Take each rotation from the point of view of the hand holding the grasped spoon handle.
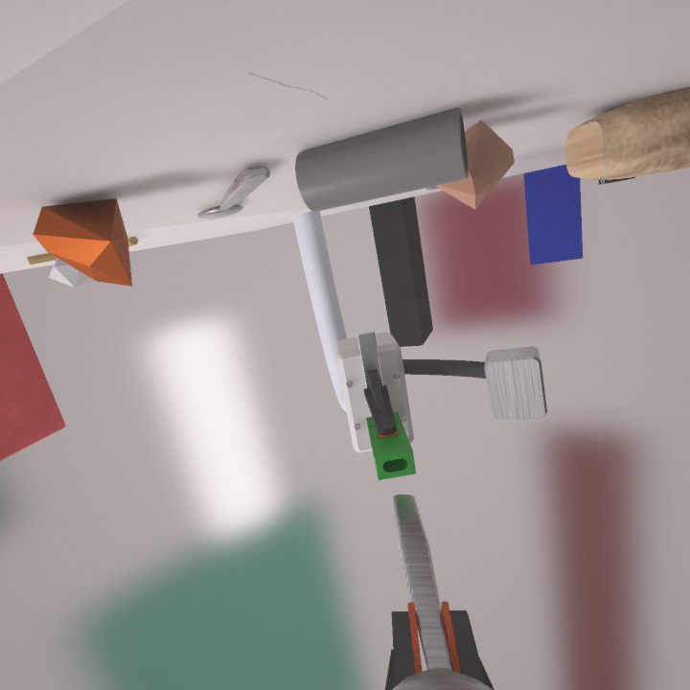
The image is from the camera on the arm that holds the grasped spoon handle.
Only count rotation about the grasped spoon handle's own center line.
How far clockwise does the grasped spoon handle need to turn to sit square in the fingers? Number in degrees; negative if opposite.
-3
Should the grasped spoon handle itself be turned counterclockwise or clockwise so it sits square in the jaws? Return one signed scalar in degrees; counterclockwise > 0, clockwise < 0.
3
